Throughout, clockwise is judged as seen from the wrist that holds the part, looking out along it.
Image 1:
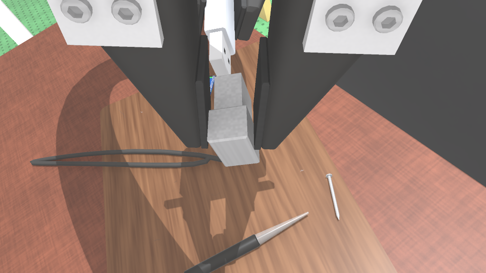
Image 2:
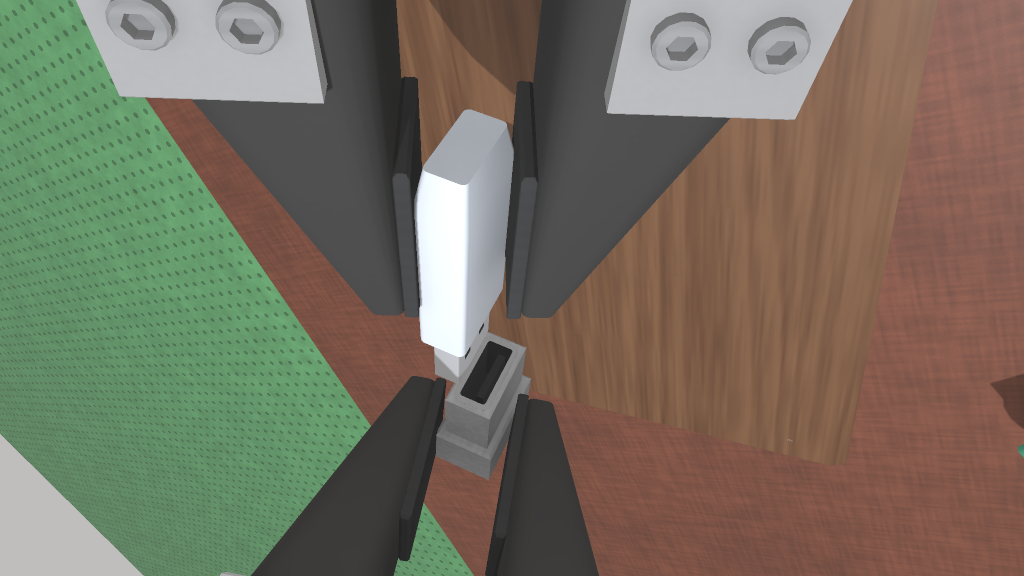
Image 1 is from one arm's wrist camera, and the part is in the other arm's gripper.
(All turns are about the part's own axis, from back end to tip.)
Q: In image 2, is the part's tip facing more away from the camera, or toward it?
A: Away
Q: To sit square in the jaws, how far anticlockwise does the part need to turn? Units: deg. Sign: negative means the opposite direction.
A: 25.2
